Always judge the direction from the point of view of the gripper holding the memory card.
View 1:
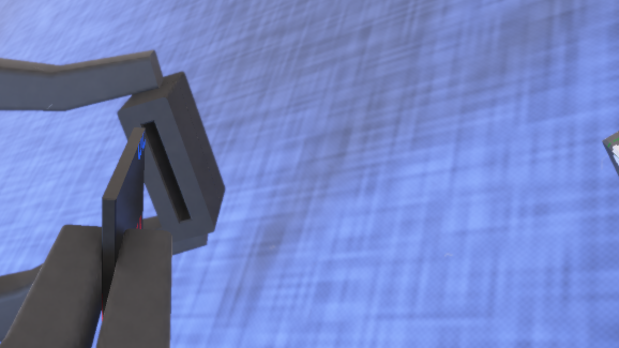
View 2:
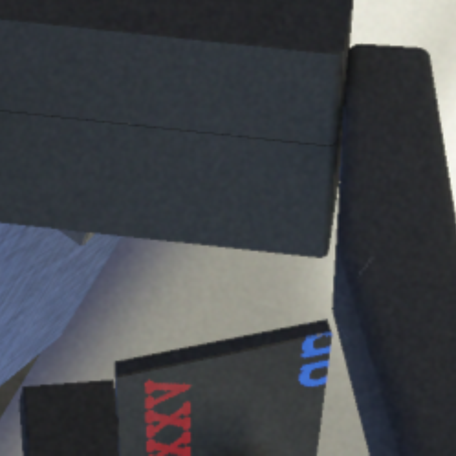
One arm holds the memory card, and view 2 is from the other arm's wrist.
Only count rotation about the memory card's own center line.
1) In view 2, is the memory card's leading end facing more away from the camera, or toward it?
toward
